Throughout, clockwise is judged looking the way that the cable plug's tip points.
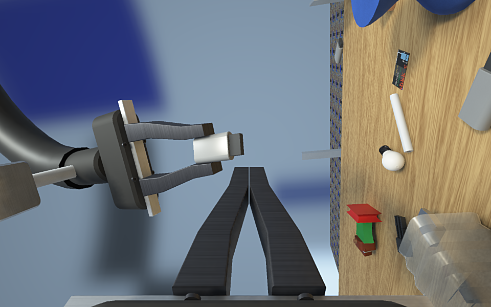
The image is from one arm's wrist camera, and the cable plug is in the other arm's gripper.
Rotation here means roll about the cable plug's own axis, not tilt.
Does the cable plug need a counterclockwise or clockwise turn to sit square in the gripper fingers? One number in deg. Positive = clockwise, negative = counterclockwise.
+15
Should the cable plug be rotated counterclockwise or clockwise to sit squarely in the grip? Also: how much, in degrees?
Clockwise, 15°
